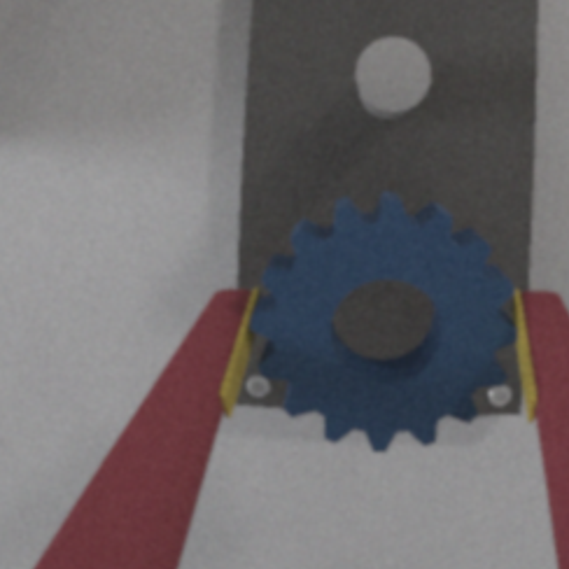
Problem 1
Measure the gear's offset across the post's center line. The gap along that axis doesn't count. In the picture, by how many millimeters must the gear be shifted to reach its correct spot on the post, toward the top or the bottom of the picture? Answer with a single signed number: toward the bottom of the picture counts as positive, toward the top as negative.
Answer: -39.6 mm
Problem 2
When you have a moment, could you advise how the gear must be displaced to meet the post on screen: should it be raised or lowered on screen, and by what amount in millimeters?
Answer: Raised, 39.6 mm
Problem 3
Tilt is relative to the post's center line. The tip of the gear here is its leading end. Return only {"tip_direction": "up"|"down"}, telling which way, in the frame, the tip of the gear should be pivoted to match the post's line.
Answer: {"tip_direction": "down"}
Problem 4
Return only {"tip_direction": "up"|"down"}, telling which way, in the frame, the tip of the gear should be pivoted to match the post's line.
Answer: {"tip_direction": "down"}
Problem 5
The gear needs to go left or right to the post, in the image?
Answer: Right
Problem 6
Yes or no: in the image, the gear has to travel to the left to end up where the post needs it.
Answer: No
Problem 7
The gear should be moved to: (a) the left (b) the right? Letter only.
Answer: b
